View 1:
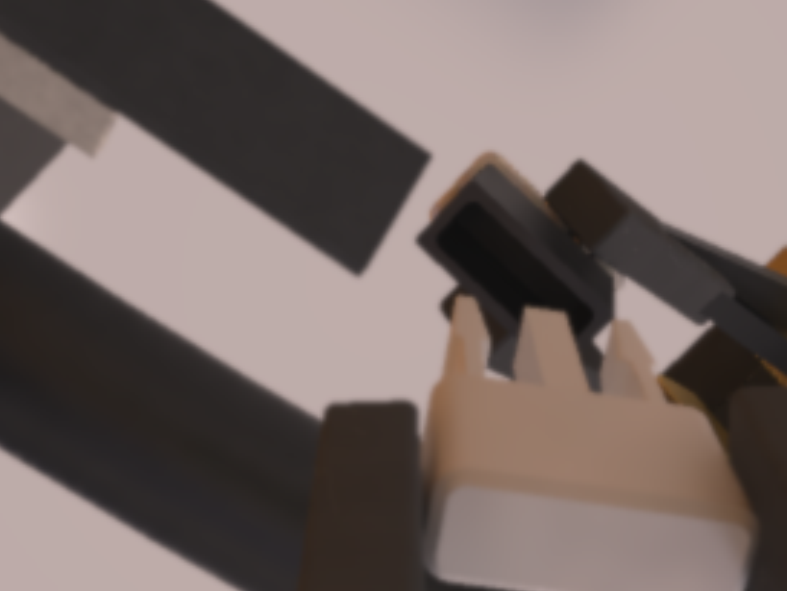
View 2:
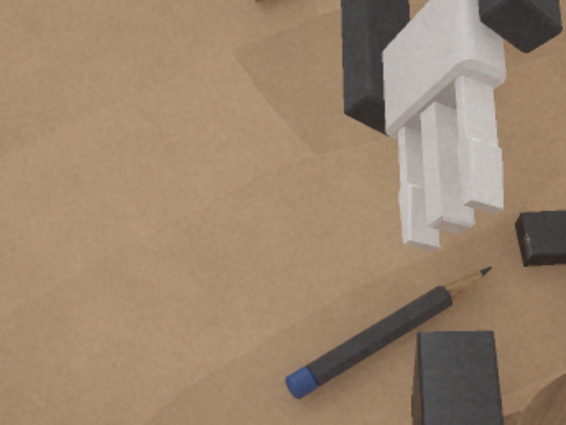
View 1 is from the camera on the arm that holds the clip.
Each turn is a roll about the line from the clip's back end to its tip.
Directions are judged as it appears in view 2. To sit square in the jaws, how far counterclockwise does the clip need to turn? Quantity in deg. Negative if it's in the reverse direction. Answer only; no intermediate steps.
-11.3

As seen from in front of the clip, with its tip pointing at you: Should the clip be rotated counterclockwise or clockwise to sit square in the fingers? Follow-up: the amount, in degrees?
Clockwise, 11.3 degrees

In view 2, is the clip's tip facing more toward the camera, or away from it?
Toward

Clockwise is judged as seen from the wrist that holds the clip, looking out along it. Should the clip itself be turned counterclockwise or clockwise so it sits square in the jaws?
Counterclockwise

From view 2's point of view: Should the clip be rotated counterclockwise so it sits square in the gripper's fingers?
No

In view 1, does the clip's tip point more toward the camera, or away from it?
Away
